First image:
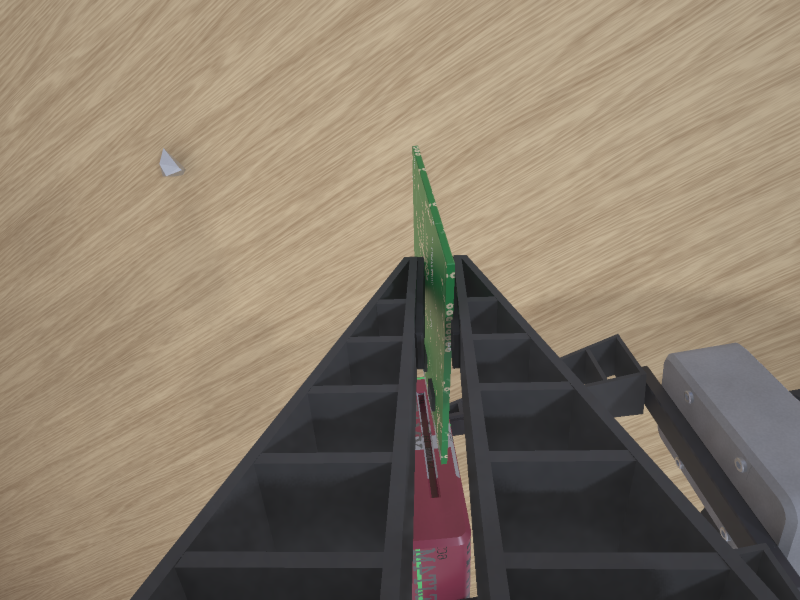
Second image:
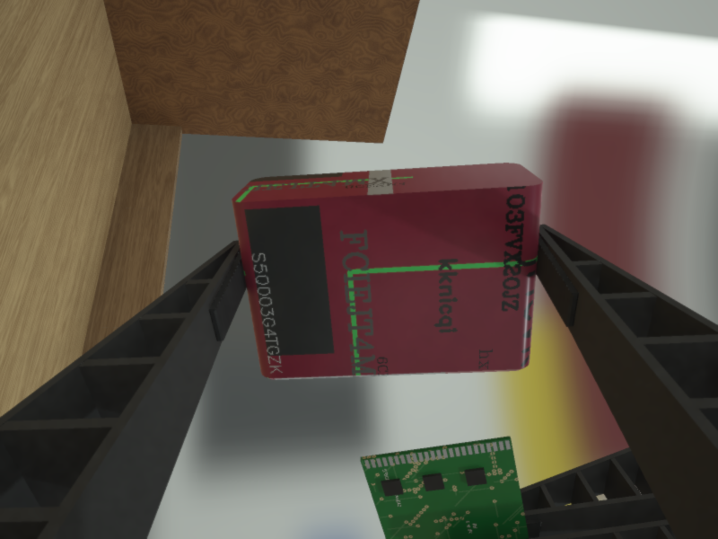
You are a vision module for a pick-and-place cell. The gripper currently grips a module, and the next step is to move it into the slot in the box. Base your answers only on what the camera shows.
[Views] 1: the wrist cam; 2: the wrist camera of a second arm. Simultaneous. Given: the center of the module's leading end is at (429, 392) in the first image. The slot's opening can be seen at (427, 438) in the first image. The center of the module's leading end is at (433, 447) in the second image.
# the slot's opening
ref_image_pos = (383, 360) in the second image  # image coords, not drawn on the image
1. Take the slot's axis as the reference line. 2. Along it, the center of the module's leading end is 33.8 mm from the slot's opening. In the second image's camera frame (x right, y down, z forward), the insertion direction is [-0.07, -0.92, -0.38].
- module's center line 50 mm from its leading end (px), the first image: (430, 260)
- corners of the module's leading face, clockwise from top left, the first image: (416, 335), (420, 335), (446, 462), (440, 463)
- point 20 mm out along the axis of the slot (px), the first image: (425, 395)
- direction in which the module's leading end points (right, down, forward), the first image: [0.03, 0.75, 0.66]
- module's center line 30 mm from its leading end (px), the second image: (450, 514)
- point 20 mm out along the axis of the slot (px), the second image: (386, 414)
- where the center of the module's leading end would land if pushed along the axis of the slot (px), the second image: (432, 359)
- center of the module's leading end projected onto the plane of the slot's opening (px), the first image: (432, 470)
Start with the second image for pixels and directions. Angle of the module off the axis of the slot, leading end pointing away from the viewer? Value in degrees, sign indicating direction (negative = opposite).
0
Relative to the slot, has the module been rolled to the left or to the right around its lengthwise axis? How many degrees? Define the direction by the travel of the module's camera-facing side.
left, 3°
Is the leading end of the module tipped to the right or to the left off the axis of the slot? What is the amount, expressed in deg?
left, 11°
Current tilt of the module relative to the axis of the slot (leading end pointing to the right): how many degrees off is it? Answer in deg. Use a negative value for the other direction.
-11
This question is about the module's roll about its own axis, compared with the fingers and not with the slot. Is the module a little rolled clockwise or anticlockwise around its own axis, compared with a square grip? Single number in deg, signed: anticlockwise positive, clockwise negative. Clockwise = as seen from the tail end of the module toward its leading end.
8
